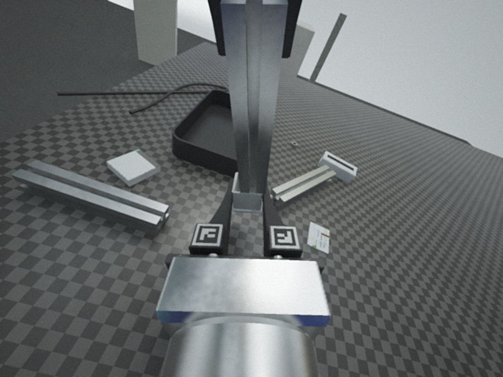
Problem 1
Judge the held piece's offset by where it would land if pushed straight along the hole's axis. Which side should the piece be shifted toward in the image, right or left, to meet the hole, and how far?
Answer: Left, 4 mm
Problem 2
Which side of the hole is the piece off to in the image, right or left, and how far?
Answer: Right, 4 mm
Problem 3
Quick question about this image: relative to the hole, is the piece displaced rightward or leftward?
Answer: It's displaced rightward.
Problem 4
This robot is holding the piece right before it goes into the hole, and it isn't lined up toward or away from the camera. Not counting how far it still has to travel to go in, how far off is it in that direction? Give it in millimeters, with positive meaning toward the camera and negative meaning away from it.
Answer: +2 mm
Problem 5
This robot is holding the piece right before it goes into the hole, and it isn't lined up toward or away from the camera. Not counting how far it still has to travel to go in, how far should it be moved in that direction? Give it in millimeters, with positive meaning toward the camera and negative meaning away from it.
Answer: -2 mm
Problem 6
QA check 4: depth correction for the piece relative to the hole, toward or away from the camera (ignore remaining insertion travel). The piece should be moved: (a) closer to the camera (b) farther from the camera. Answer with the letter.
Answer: b
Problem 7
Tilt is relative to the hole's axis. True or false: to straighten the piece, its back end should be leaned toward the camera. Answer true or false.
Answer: false
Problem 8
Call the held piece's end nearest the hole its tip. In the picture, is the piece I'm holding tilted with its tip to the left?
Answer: No
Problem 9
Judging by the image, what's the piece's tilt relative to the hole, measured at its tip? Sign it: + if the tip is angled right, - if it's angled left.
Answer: 2°
